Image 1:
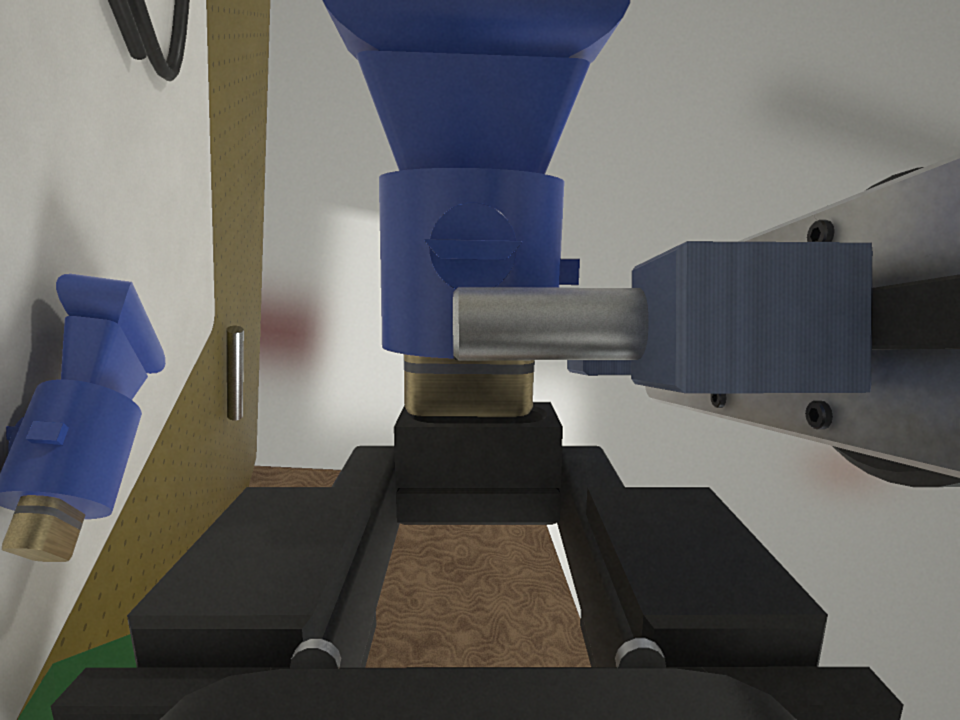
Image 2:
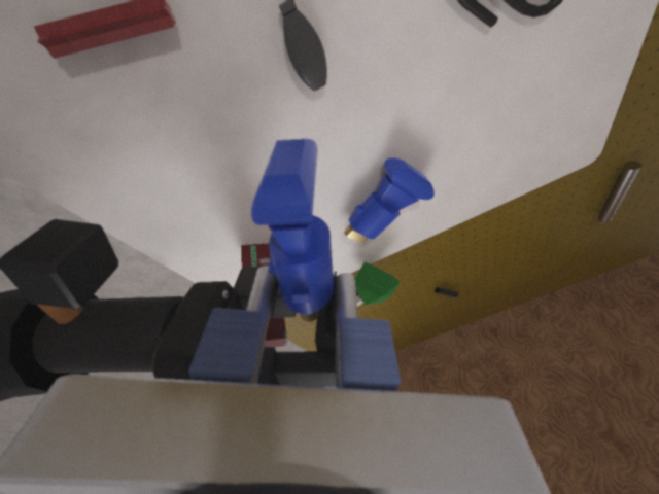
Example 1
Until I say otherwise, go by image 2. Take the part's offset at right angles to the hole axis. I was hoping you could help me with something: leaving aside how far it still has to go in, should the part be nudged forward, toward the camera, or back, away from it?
forward
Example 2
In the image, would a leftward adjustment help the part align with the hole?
No
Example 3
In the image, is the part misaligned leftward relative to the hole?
Yes
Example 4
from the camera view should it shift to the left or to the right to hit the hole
to the right
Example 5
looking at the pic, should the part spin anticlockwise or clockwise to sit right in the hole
clockwise
